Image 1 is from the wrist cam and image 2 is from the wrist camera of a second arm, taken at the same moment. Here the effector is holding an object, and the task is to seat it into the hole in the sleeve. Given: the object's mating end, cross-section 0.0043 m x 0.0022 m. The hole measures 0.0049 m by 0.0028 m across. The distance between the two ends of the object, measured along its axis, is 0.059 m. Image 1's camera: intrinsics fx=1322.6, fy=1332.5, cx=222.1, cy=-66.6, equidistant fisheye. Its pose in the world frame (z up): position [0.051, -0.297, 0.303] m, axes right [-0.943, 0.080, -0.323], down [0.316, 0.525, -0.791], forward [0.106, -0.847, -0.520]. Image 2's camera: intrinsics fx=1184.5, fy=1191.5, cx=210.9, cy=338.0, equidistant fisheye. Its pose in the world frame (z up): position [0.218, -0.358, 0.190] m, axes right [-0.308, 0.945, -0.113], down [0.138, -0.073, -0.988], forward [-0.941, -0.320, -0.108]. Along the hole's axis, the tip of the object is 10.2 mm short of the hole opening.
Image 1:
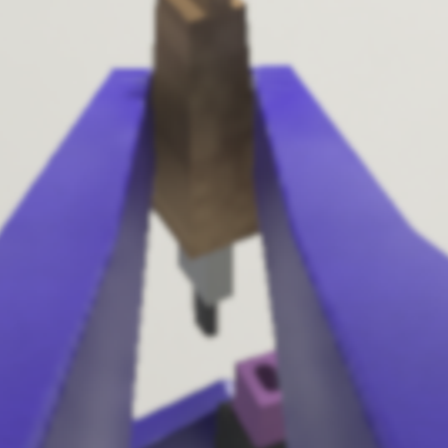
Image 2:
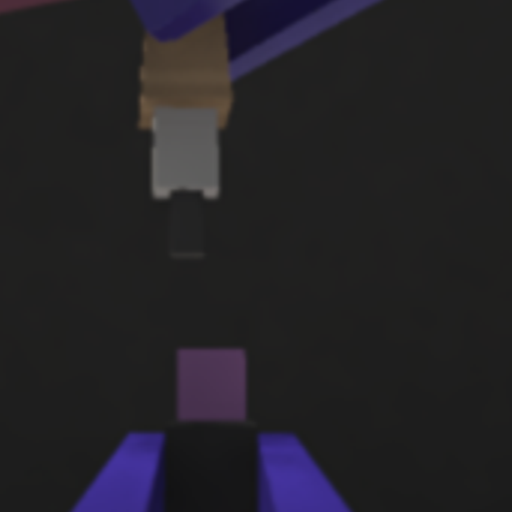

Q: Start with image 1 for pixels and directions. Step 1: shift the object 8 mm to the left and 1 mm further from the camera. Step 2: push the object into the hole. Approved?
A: No. That move goes the wrong way. Tilt the object's tail end 3° to the right, pivoting on its tip. Twist it 5° clockwise, as seen from its tail end. Shift the object 8 mm to the right and 1 mm further from the camera. Then push it straight in.
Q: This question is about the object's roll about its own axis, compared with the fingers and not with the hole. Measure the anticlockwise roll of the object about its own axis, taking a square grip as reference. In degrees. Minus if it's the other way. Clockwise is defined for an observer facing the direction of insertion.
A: 27
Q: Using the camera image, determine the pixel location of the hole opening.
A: (268, 377)
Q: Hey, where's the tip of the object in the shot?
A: (206, 326)
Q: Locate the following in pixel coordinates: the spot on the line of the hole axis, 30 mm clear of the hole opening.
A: (285, 206)
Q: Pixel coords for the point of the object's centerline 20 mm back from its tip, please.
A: (204, 205)
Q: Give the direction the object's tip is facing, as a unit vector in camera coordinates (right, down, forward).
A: [0.00, 0.86, 0.51]
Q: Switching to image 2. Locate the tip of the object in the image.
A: (187, 255)
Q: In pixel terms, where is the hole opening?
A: (211, 354)
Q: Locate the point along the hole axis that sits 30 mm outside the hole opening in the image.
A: (211, 129)
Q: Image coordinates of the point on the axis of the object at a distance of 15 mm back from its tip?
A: (185, 136)
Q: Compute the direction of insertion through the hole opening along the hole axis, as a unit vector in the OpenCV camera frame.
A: [0.00, 0.97, -0.24]
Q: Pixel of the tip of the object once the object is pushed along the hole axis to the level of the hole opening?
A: (187, 339)
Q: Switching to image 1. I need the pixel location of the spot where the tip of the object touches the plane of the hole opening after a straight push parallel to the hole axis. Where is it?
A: (203, 379)
